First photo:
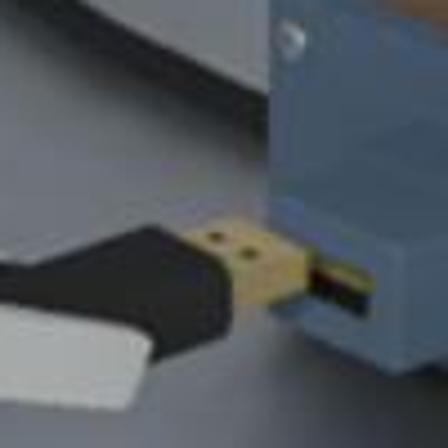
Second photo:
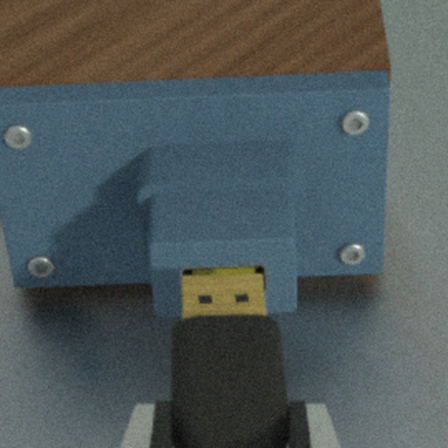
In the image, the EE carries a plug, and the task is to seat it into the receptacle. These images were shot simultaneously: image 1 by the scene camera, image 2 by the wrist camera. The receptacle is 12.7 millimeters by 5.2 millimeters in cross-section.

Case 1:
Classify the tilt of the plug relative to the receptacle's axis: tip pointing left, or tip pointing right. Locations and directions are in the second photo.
Left

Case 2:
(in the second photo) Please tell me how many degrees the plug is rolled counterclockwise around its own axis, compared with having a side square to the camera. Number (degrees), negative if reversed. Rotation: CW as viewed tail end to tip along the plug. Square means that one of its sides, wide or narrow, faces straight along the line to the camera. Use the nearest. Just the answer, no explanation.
-2

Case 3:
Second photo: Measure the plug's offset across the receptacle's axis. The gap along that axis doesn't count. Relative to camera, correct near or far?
Far

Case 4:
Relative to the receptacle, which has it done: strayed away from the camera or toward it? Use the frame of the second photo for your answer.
toward

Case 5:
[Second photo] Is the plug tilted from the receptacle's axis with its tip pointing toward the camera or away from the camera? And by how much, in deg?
1° away
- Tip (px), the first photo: (271, 251)
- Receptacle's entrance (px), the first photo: (330, 282)
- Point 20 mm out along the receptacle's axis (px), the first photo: (188, 331)
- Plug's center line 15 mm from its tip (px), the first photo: (166, 288)
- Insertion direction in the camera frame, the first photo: [0.73, -0.24, 0.63]
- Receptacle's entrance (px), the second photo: (224, 280)
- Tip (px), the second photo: (222, 285)
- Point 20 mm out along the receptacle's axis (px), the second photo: (225, 369)
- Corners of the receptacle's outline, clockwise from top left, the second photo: (182, 268), (264, 265), (265, 291), (184, 294)
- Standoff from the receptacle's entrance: 8 mm
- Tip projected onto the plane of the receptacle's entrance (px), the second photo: (221, 249)
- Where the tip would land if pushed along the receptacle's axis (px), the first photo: (330, 231)
